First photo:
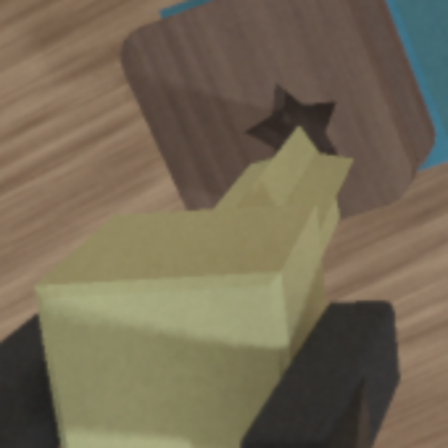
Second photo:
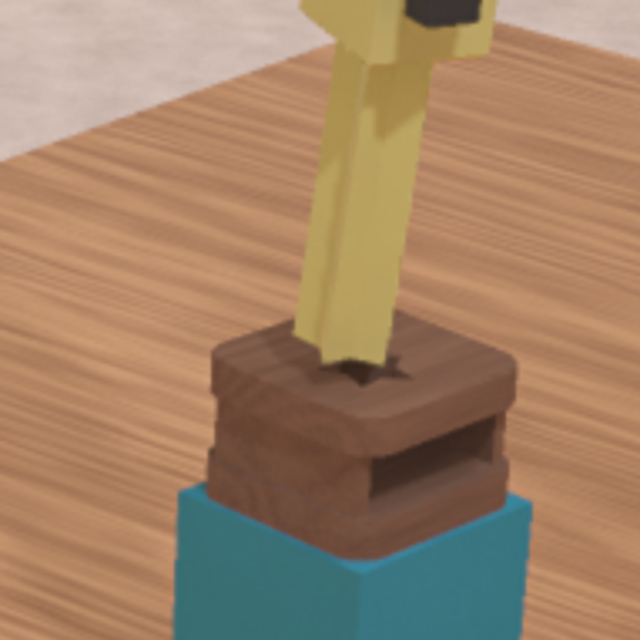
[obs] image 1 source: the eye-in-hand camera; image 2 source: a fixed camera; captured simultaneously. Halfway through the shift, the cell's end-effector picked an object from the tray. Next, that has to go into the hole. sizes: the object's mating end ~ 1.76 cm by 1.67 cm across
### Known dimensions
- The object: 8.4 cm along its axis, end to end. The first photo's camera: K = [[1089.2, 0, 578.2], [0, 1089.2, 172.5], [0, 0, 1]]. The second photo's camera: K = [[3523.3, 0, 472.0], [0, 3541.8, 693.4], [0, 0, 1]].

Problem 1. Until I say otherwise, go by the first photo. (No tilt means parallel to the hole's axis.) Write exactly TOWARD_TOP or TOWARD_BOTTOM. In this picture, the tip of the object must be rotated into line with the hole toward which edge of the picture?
TOWARD_TOP
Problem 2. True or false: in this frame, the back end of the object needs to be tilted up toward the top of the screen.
False
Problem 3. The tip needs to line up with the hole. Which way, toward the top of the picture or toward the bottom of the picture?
Up
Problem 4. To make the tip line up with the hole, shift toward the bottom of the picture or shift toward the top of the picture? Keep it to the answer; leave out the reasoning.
Up
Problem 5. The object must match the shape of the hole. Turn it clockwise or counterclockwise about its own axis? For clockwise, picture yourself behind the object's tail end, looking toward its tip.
Counterclockwise
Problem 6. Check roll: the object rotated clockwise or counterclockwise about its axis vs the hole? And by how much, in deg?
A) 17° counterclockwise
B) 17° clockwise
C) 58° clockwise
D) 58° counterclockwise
B
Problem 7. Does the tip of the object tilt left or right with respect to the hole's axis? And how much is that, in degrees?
Left, 7°
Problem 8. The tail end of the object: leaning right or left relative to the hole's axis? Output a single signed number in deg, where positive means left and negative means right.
-7
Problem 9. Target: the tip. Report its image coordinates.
[304, 177]
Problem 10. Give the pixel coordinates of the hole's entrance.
[296, 131]
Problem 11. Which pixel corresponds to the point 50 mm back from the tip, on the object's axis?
[243, 276]
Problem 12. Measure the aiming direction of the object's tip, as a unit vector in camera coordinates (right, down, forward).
[-0.08, -0.25, 0.96]
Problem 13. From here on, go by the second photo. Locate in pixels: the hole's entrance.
[367, 367]
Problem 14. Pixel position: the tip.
[344, 344]
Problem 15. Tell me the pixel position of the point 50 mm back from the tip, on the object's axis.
[385, 80]
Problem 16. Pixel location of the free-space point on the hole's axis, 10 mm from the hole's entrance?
[370, 315]
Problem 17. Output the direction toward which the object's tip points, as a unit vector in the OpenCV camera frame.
[-0.16, 0.83, 0.53]
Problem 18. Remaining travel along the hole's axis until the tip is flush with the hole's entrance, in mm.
6.5 mm
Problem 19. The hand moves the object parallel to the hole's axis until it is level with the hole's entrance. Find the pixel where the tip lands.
[342, 378]
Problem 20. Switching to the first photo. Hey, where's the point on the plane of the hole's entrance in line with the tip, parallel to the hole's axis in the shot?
[314, 167]
